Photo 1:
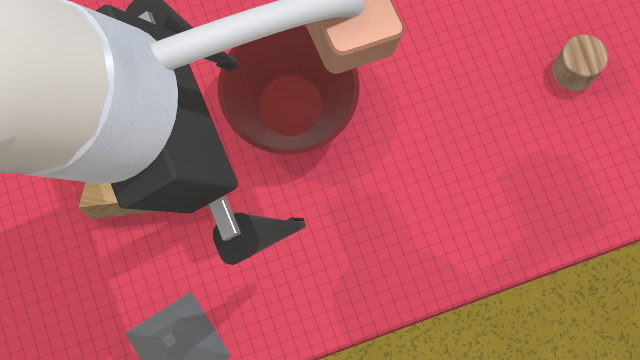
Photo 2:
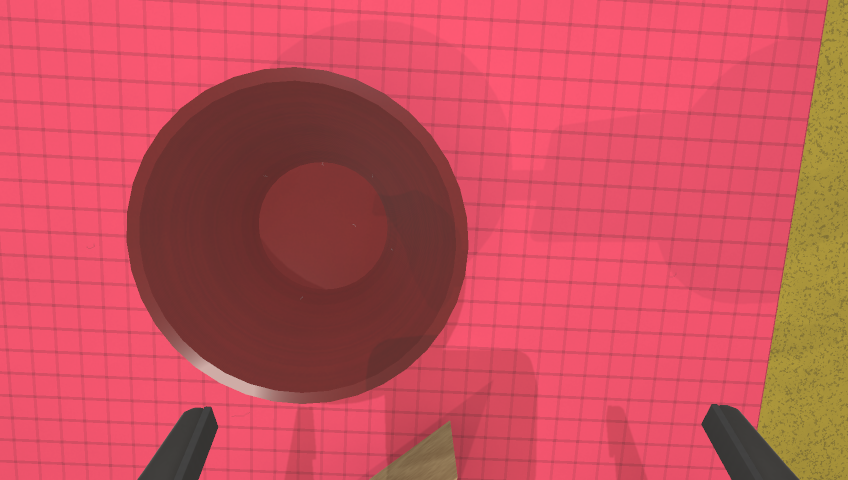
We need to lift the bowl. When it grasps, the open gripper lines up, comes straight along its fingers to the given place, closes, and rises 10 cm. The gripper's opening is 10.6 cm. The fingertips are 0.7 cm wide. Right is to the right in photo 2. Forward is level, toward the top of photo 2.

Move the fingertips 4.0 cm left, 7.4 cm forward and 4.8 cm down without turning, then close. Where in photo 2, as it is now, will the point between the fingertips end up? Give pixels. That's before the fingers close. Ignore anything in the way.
[311, 92]

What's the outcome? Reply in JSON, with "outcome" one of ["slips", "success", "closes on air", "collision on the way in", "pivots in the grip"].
{"outcome": "slips"}

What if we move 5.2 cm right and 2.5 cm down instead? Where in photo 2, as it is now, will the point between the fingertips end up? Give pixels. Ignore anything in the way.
[650, 367]

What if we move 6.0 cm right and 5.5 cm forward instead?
[763, 155]

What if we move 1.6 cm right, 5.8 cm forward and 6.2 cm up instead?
[753, 114]

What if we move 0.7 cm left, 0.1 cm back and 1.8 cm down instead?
[427, 384]
